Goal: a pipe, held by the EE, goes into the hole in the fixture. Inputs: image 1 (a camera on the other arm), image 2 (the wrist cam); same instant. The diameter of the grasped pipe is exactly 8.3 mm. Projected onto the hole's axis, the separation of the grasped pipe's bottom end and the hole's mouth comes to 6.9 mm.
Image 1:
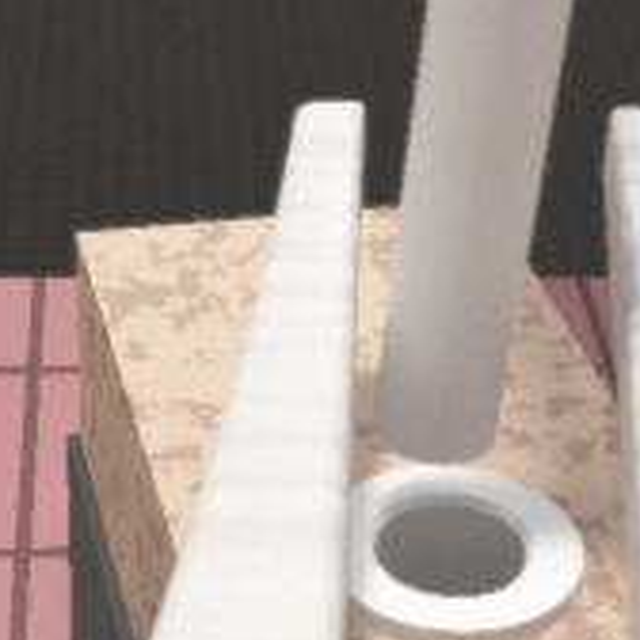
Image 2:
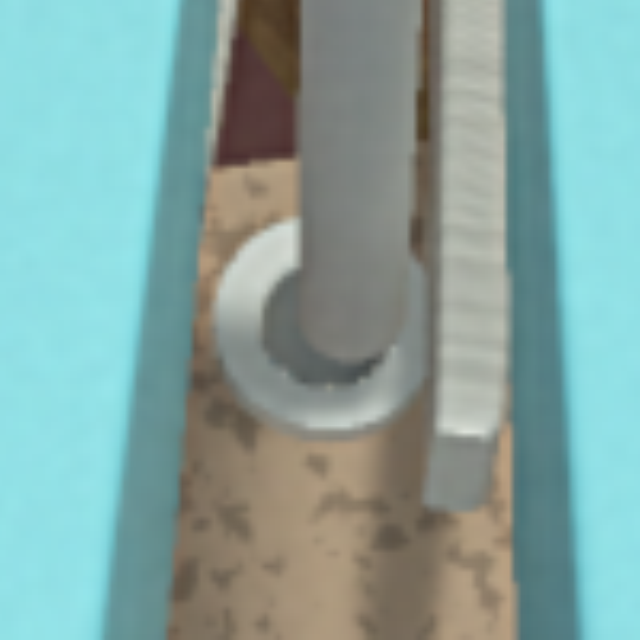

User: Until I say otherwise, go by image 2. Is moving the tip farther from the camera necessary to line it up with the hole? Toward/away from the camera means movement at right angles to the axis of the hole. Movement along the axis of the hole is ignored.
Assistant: Yes
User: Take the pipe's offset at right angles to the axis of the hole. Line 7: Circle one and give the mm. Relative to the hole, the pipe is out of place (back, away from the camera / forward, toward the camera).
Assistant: Forward, toward the camera, 3.4 mm
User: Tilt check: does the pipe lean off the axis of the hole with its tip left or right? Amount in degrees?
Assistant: Right, 3.2 degrees
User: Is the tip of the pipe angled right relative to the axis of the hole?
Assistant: Yes
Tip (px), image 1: (433, 429)
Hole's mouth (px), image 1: (451, 544)
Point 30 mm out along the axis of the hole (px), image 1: (489, 144)
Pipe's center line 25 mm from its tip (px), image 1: (486, 90)
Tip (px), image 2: (351, 308)
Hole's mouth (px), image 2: (327, 317)
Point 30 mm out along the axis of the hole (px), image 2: (356, 69)
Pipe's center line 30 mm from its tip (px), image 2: (359, 47)
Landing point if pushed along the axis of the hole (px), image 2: (344, 361)
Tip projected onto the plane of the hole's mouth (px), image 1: (426, 511)
